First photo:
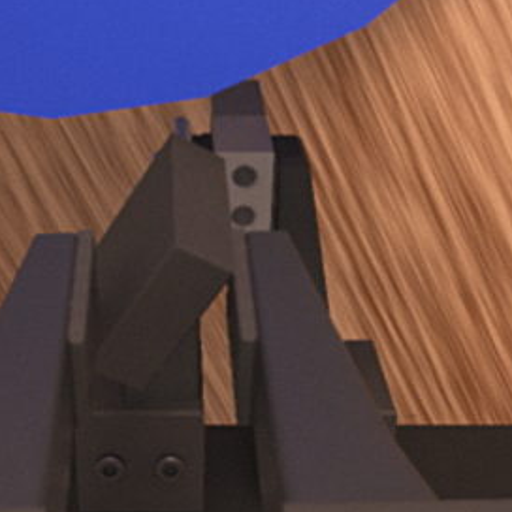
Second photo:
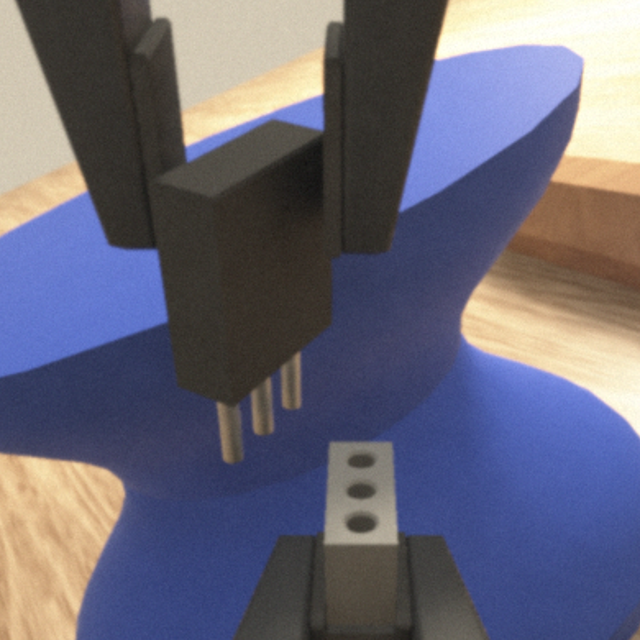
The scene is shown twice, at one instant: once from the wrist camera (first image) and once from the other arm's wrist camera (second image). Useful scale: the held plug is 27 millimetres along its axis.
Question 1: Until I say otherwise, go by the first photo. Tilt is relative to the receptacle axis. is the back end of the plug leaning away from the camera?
yes
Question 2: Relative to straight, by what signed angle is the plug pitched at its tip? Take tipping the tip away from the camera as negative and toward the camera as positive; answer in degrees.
+6.3°
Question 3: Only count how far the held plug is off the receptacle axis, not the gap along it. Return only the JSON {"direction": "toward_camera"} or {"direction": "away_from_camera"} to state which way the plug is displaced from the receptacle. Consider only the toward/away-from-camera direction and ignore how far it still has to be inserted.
{"direction": "toward_camera"}
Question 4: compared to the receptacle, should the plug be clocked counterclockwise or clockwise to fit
counterclockwise
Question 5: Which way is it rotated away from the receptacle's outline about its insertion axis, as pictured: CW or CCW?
CW
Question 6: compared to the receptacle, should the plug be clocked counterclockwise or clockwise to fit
counterclockwise
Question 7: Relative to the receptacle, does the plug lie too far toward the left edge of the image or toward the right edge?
It lies too far toward the left edge.
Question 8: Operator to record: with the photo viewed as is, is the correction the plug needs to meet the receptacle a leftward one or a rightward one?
Rightward
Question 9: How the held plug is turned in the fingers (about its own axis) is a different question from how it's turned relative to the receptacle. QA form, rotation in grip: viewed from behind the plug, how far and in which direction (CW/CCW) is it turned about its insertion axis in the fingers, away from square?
30.2° CW
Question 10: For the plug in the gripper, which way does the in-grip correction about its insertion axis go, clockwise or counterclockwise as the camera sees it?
counterclockwise
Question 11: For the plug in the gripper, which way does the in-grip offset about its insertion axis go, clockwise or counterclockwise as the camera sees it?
clockwise
